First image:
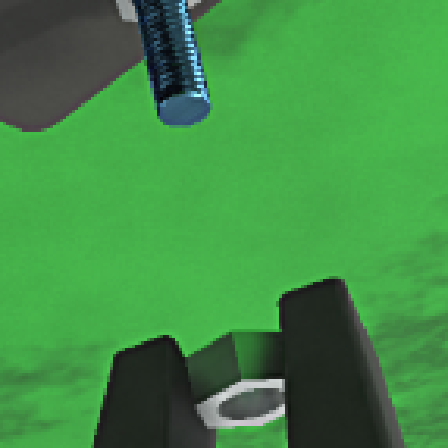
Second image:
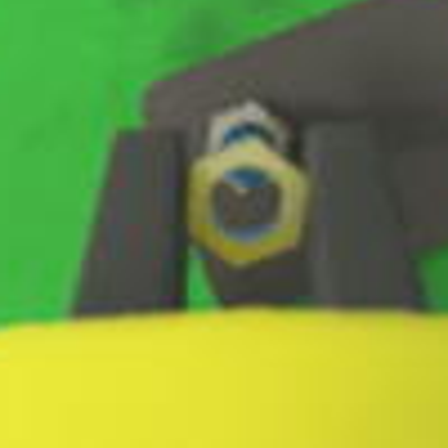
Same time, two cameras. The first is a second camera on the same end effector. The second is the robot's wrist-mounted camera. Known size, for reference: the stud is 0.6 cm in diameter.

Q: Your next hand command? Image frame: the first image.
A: It's lined up and straight, so slide it straight on.
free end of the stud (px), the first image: (184, 111)
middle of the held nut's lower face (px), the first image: (241, 354)
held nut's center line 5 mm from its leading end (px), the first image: (252, 403)
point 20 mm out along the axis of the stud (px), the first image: (220, 273)
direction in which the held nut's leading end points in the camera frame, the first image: [-0.19, -0.83, 0.52]
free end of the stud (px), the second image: (247, 162)
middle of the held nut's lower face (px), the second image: (246, 195)
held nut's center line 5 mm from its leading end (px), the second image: (246, 203)
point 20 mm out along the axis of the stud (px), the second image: (248, 184)
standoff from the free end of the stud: 28.8 mm
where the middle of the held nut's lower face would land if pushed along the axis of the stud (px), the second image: (246, 161)
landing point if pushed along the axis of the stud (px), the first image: (186, 111)
